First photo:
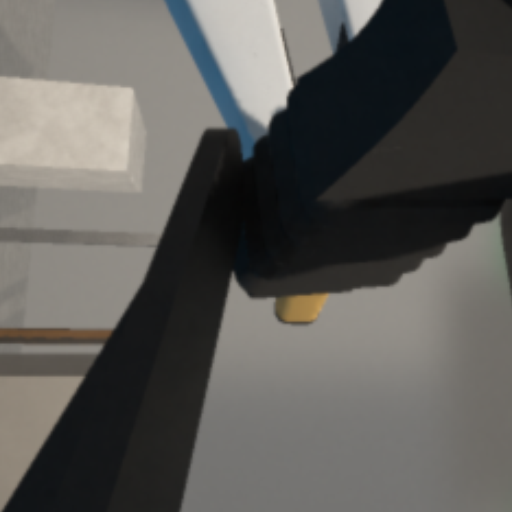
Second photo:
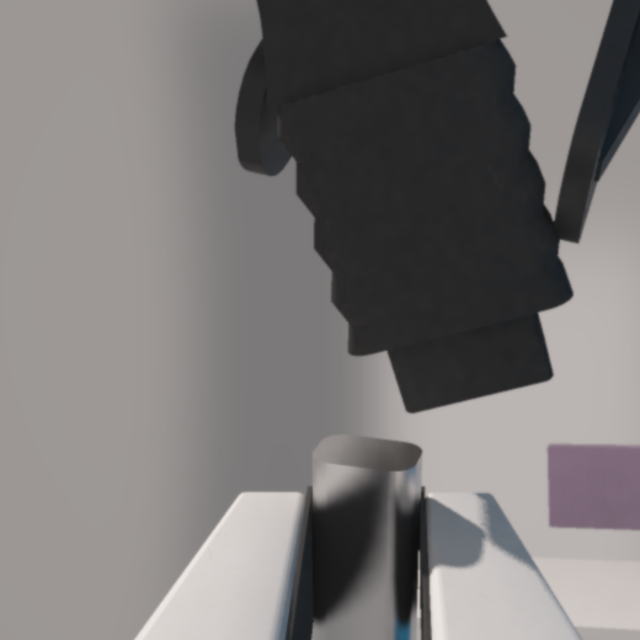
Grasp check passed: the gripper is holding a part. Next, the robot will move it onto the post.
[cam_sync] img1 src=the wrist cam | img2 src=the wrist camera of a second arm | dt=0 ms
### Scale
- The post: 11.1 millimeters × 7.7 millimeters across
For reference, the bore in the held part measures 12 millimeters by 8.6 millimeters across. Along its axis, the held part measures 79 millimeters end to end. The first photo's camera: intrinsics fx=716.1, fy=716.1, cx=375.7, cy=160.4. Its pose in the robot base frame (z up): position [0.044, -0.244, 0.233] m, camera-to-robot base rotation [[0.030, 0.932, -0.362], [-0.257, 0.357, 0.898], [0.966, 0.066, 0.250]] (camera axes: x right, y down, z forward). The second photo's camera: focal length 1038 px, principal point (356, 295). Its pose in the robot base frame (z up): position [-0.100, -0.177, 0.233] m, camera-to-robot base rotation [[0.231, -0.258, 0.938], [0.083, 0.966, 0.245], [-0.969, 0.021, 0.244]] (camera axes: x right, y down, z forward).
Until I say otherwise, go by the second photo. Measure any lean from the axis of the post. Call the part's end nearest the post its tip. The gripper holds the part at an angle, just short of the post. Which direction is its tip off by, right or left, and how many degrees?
Right, 17.4 degrees
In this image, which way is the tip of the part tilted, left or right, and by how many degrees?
Right, 17.4 degrees
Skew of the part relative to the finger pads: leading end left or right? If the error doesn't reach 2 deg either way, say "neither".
right
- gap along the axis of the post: 3.2 mm
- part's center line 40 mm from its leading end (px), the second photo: (382, 45)
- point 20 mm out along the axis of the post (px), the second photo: (370, 268)
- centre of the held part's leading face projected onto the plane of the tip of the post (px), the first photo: (294, 256)
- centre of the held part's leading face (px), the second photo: (478, 374)
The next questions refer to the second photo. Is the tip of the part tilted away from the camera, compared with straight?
Yes
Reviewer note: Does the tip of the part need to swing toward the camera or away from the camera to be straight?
The tip needs to swing 3.4° toward the camera.
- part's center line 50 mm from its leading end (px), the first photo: (469, 85)
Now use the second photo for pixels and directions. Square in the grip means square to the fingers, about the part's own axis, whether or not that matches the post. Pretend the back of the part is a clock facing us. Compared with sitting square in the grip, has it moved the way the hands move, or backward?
It has moved backward, 12.9°.
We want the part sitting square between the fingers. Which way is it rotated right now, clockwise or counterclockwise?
Right now it's rotated counterclockwise, by 12.9°.
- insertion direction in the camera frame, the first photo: [-0.16, 0.36, 0.92]
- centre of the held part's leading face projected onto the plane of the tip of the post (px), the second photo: (476, 399)
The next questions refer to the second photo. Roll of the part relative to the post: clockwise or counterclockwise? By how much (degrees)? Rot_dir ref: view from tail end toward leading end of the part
counterclockwise, 10.5 deg
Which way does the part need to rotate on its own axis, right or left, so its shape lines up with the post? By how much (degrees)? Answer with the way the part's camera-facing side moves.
left, 10.5 deg
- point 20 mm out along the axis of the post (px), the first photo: (368, 99)
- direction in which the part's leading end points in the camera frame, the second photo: [0.29, 0.91, 0.29]
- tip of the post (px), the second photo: (367, 452)
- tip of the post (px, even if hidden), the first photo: (350, 151)
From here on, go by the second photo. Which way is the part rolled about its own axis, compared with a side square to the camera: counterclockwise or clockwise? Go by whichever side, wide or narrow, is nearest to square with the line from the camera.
clockwise
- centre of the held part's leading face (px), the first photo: (295, 251)
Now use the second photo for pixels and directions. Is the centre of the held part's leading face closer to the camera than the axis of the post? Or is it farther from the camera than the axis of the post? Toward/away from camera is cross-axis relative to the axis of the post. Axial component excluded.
farther
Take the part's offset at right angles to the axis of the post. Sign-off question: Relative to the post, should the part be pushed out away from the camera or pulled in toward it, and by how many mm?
In toward the camera, 16.7 mm
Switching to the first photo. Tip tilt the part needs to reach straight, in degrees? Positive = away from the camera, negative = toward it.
+10.7°
